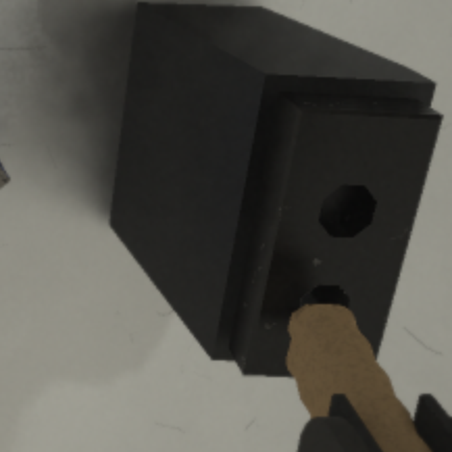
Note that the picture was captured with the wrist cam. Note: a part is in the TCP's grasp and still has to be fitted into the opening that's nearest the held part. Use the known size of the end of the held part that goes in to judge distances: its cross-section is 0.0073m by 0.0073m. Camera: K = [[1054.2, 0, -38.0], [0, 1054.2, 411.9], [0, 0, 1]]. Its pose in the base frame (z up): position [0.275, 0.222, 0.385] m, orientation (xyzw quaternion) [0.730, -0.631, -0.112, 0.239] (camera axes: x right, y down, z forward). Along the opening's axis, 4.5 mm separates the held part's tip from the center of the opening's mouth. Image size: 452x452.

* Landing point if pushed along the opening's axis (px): [303, 312]
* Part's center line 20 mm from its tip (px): [338, 379]

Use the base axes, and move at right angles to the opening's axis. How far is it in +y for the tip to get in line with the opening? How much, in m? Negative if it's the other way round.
-0.0034

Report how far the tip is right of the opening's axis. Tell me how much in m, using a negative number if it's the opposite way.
-0.0036

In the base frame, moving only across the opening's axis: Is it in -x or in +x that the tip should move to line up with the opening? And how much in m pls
+x, 0.0014 m

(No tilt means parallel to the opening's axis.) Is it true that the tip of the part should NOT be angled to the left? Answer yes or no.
no

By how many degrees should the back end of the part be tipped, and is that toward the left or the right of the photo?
4°, toward the right.
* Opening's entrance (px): [324, 307]

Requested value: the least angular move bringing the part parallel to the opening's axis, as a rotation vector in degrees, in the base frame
[4, 2, 0]
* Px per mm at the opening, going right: 5.7
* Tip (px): [310, 322]

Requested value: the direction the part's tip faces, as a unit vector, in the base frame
[0.06, -0.20, -0.98]

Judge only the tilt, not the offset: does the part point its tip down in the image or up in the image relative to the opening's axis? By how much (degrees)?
Up, 2°
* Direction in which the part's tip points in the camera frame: [0.07, -0.51, 0.86]
